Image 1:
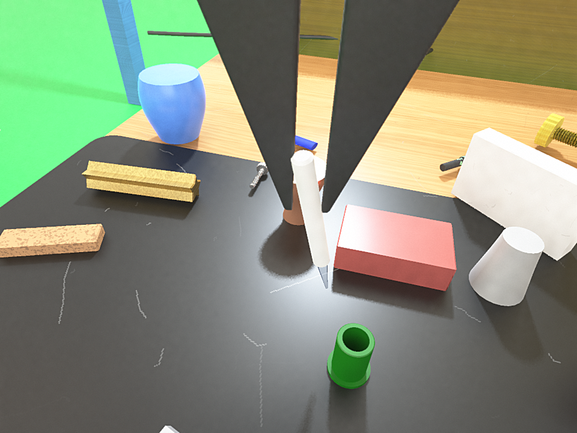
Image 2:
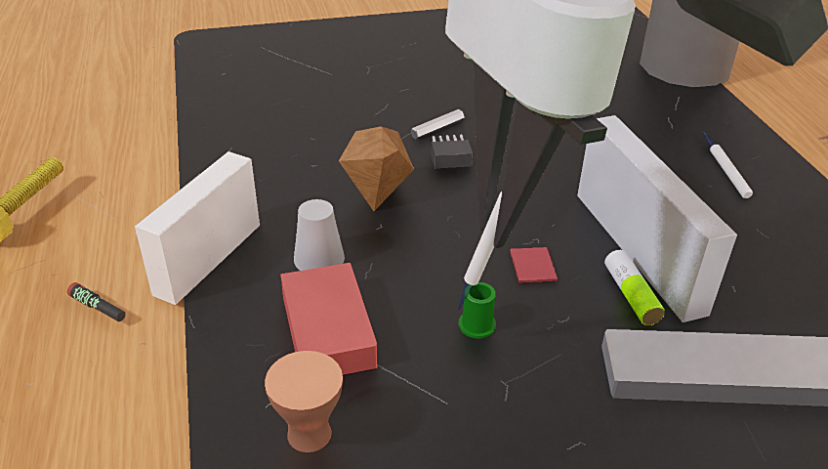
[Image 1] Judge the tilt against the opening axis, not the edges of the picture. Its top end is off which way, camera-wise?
Toward the camera.
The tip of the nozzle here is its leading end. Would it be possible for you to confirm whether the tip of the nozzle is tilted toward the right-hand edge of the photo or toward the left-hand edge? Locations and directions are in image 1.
It is tilted toward the right-hand edge.
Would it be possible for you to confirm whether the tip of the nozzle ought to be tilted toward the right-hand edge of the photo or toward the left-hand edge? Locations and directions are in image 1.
It ought to be tilted toward the left-hand edge.
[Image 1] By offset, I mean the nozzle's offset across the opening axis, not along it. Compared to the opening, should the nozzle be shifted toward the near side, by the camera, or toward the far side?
Toward the near side, 17.7 mm.
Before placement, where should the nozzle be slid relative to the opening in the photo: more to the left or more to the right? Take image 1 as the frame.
It should be slid more to the right.
